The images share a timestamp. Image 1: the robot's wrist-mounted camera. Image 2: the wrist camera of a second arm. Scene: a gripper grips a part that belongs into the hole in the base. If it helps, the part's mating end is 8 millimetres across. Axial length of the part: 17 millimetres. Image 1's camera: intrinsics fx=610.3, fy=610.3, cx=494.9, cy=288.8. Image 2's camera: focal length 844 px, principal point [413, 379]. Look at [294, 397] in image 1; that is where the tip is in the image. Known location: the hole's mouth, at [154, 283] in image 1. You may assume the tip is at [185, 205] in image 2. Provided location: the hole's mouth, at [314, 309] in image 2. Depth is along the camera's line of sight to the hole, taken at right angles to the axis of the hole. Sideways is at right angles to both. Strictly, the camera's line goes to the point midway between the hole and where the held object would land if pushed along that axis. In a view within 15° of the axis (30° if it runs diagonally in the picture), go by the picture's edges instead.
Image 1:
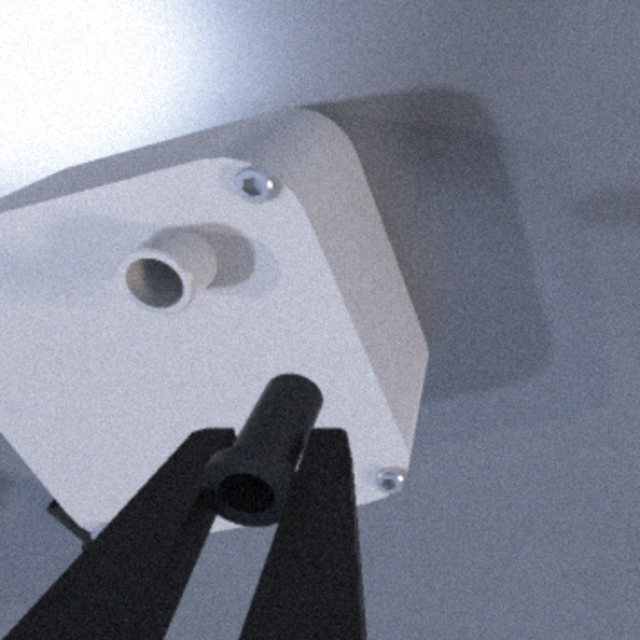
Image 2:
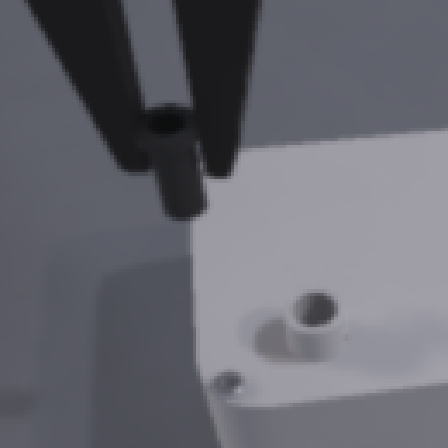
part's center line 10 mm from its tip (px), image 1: [269, 448]
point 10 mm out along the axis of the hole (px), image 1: [117, 317]
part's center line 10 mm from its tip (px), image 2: [175, 160]
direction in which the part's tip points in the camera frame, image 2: [-0.04, 0.60, 0.80]
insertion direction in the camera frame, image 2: [-0.03, 0.60, 0.80]
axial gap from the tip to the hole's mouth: 14.1 mm
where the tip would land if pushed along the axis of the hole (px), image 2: [199, 261]
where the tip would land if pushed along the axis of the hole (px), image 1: [320, 341]

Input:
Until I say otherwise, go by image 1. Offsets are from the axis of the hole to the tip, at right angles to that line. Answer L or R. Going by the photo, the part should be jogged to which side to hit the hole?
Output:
L

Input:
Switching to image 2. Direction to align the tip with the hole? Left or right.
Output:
right

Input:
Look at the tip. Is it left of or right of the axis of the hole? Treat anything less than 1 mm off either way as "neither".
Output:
left
